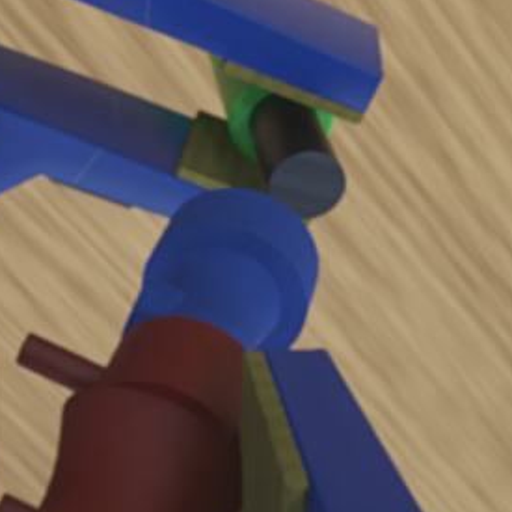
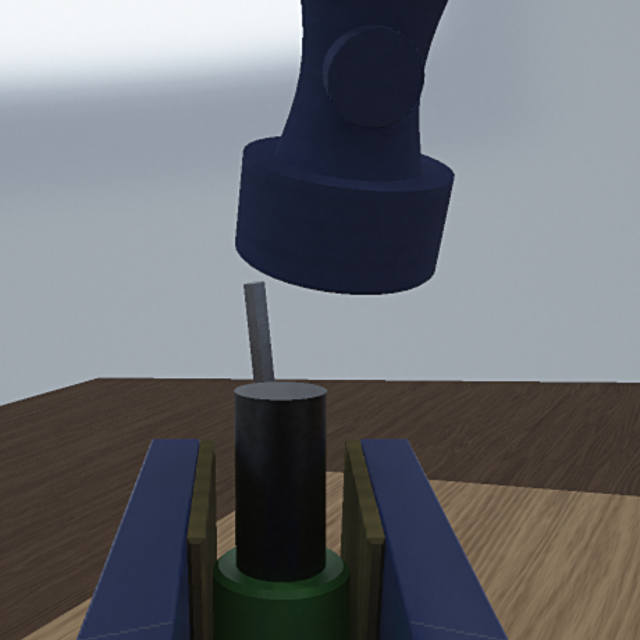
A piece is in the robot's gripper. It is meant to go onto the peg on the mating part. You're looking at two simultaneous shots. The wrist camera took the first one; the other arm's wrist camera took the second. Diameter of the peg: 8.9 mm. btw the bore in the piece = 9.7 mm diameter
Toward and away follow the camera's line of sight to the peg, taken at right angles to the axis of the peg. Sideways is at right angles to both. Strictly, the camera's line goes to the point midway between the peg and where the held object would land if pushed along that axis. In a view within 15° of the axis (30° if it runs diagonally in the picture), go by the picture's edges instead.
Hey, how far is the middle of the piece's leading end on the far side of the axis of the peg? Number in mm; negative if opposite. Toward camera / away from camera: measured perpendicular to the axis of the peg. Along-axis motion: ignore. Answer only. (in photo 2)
-8.3
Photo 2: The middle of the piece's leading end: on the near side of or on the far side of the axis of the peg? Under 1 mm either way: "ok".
Near side
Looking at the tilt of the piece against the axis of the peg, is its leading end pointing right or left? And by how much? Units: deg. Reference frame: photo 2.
7 deg left
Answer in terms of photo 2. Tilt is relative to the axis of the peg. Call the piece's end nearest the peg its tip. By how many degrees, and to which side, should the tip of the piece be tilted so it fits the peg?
7° to the right
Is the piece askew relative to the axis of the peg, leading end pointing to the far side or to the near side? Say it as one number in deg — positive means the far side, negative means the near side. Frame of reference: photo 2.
19
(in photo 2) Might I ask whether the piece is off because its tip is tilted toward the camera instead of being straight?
No
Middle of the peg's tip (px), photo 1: x=307, y=186
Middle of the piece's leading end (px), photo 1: x=239, y=257
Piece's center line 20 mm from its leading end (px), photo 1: x=192, y=368
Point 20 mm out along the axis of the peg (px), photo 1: x=345, y=282
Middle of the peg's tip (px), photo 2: x=280, y=390
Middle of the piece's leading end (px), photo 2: x=334, y=255
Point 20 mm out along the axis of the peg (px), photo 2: x=280, y=179
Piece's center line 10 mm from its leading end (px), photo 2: x=351, y=136
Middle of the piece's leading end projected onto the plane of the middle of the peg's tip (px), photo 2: x=333, y=409
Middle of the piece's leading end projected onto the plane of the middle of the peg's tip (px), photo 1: x=224, y=197
